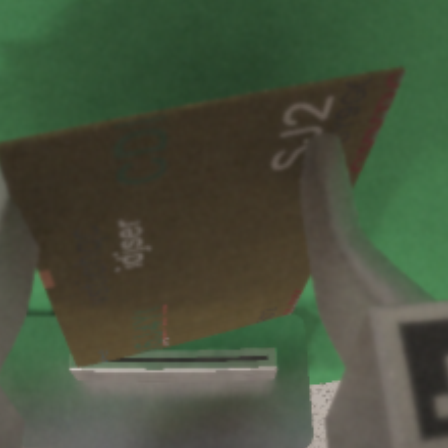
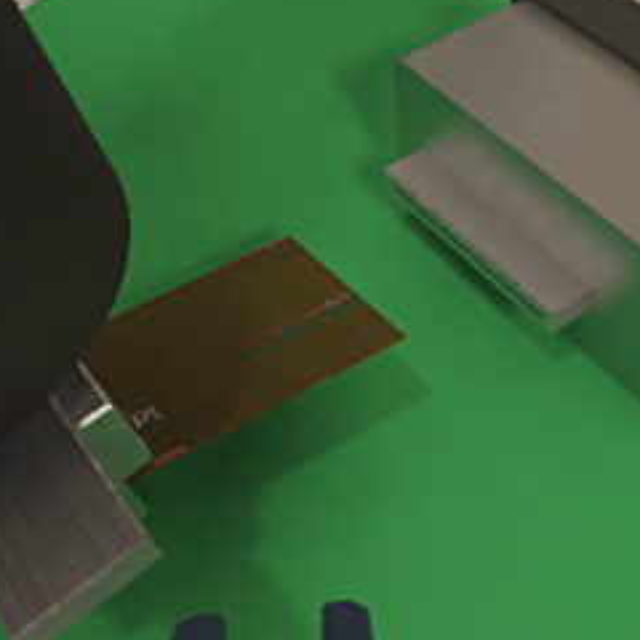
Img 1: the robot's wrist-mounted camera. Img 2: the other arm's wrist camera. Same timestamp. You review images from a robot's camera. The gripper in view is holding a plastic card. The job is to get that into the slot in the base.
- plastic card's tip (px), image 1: (187, 340)
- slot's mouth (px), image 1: (172, 360)
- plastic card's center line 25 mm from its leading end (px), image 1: (191, 300)
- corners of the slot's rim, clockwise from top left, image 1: (81, 356), (264, 355), (265, 360), (81, 361)
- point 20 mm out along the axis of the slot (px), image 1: (167, 337)
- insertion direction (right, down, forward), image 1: [0.01, 0.60, 0.80]
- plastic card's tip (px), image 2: (343, 282)
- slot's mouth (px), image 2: (462, 247)
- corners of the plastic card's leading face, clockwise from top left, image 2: (292, 237), (402, 331), (403, 335), (293, 240)
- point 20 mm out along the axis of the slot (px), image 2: (392, 289)
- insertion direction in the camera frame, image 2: [0.78, -0.48, 0.41]
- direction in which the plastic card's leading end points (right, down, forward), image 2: [0.83, -0.43, 0.37]
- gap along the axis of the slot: 0.029 m
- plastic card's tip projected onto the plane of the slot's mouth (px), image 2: (447, 222)
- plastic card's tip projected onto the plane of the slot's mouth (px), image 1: (191, 373)

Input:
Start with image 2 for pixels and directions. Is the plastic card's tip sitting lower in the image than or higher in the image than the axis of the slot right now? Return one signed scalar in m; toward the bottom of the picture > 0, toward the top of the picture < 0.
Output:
-0.007

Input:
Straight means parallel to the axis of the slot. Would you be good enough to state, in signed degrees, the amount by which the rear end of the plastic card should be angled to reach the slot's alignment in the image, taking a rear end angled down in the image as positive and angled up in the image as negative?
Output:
+4°

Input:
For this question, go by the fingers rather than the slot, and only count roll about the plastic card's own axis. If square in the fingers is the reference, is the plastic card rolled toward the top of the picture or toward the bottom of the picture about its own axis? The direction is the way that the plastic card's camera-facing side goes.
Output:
up

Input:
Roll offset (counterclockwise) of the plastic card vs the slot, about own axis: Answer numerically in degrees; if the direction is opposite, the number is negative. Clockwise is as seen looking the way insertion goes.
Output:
16

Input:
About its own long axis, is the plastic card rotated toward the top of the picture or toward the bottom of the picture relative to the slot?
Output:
up

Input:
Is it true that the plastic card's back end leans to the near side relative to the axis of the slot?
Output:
no
